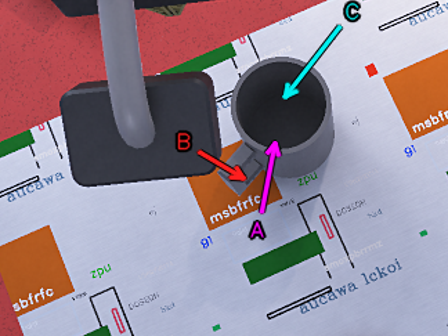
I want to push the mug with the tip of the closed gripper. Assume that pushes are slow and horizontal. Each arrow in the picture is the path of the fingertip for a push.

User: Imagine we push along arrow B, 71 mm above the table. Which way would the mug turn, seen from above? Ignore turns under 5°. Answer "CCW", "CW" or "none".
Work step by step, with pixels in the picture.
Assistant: The push goes from (199, 152) to (243, 178).
In the picture, it goes mostly right.
The center of mass is at (280, 129). Projected to the push's height, it's at (276, 117).
The push's line passes below the center of mass.
Pushing right, below the center of mass, turns it counterclockwise.
Answer: CCW
